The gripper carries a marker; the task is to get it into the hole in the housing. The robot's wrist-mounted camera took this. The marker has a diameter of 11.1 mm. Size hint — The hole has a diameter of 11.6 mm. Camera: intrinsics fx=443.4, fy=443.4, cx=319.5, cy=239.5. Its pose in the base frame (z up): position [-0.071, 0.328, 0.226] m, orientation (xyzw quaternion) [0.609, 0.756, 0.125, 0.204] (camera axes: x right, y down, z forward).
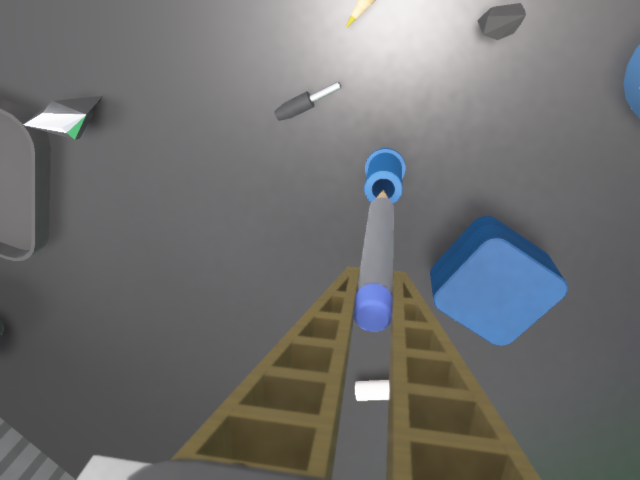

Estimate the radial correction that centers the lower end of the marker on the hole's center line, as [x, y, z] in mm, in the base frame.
[0.0, 0.0, 0.0]
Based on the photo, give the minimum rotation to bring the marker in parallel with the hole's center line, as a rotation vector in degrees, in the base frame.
[0, 0, 0]
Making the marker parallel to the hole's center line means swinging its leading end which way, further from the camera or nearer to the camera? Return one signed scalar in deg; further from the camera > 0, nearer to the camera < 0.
0.0
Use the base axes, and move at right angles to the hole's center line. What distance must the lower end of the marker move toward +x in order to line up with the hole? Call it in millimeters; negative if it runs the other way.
0
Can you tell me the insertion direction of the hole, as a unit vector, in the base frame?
[0.00, 0.00, -1.00]
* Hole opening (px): (383, 189)
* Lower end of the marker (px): (383, 191)
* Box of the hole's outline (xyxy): [371, 178, 394, 200]
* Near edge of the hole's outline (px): (384, 178)
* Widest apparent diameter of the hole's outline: 23 px
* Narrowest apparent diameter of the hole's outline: 22 px
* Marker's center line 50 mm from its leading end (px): (379, 234)
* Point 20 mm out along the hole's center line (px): (382, 203)
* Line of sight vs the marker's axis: 19.9°
